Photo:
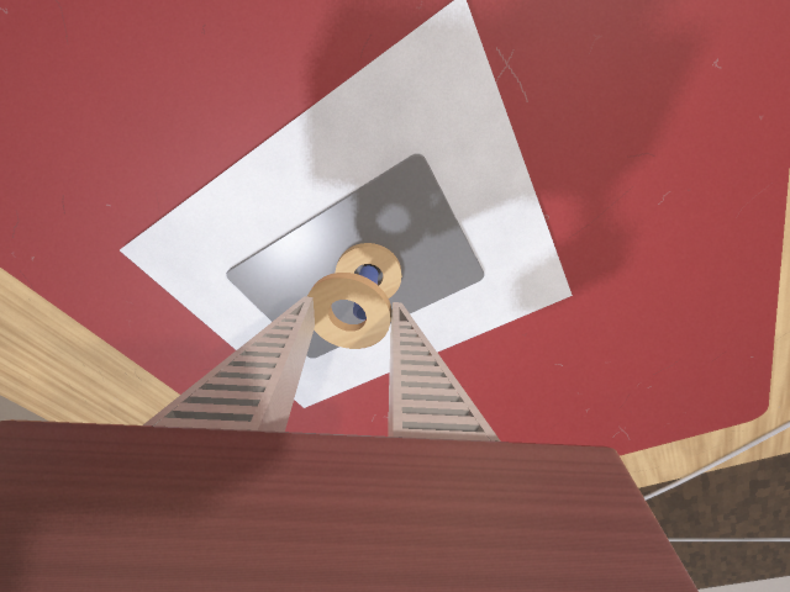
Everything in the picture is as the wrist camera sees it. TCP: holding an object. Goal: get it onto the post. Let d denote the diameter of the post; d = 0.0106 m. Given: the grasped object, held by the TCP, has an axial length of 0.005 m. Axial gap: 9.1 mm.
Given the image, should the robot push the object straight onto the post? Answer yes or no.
No. Tilt the object's rear end 8° right, pivoting on its leading end. Shift the object 6 mm right and 8 mm farther from the camera. Then guide it straight on.

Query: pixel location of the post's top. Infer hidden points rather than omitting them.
(363, 313)

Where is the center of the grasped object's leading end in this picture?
(350, 309)

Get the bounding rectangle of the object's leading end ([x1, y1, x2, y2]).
[308, 272, 391, 342]

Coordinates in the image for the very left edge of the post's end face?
(356, 312)

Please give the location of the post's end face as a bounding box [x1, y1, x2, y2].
[356, 308, 370, 319]

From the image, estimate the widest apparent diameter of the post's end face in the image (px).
14 px

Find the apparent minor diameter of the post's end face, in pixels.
11 px

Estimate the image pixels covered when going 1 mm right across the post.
2.1

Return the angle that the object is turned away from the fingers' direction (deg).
8°

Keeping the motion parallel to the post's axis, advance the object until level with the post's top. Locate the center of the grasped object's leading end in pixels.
(352, 297)
